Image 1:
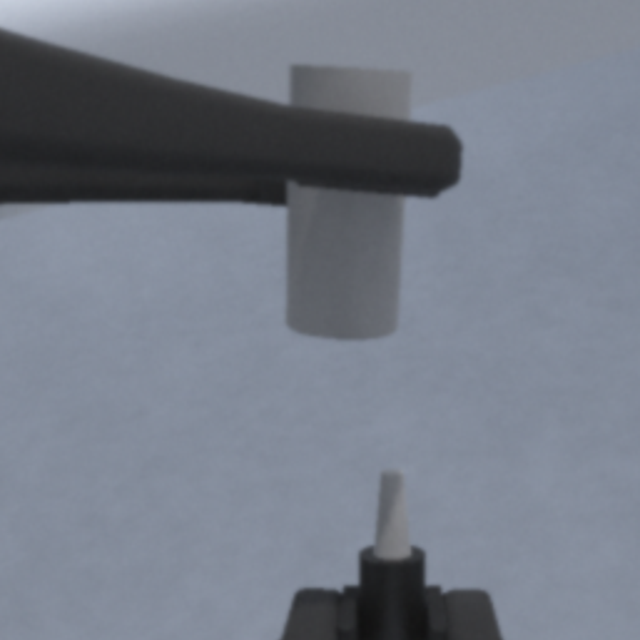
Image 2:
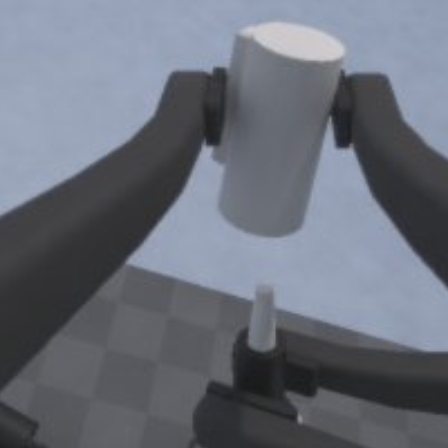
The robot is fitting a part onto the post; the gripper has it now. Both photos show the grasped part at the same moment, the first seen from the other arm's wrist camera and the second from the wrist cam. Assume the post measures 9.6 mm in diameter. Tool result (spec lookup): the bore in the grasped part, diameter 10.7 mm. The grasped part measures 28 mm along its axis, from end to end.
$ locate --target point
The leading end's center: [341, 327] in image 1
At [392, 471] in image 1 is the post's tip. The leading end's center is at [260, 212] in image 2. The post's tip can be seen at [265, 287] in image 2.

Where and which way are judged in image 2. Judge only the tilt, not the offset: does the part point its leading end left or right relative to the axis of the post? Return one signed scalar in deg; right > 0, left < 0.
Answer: -8
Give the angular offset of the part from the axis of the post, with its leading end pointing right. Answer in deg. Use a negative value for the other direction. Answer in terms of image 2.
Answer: -8
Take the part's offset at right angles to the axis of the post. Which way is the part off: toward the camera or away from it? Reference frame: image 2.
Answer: Toward the camera, 6.0 mm.
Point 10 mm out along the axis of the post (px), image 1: [392, 392]
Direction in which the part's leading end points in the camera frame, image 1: [-0.05, 0.92, 0.39]
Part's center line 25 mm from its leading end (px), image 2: [294, 62]
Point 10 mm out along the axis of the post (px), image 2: [268, 235]
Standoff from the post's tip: 18.0 mm
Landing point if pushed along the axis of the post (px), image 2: [255, 311]
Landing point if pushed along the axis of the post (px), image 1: [343, 472]
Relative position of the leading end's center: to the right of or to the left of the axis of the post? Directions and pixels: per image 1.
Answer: Left
